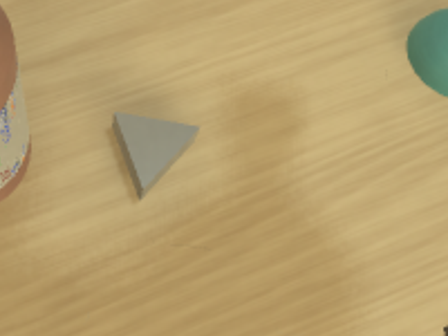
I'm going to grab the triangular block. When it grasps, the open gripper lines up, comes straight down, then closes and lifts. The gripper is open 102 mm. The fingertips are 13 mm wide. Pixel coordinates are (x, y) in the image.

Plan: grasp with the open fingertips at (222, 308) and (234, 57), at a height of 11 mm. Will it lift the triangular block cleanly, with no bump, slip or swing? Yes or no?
No
